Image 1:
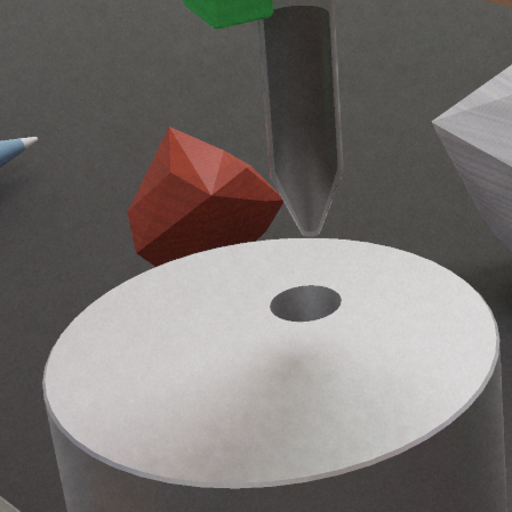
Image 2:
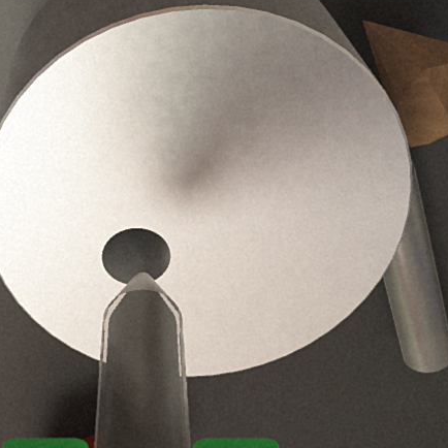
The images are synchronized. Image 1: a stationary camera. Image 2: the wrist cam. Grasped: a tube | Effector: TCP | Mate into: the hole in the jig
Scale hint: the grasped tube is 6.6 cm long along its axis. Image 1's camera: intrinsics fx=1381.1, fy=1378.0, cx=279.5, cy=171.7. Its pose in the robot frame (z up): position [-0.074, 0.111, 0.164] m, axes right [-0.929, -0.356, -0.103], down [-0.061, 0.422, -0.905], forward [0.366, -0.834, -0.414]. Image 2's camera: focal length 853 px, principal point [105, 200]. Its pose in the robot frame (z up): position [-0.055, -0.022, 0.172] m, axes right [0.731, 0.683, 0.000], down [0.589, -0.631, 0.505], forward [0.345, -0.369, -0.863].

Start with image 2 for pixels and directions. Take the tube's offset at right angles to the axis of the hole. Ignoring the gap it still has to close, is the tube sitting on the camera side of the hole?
Yes
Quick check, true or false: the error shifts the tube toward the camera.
True
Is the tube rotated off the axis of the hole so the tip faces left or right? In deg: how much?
right, 2°
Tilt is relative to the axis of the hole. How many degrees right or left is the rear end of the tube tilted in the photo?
2° left.
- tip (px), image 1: [310, 232]
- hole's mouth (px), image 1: [305, 303]
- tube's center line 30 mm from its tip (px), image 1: [299, 60]
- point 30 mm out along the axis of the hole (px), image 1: [288, 145]
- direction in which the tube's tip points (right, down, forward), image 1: [0.07, 0.91, 0.40]
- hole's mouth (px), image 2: [136, 257]
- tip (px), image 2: [142, 280]
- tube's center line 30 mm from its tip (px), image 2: [142, 415]
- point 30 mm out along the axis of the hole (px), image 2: [142, 368]
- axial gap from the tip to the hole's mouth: 17.1 mm
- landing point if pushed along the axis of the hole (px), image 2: [138, 223]
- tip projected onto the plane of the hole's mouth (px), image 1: [320, 322]
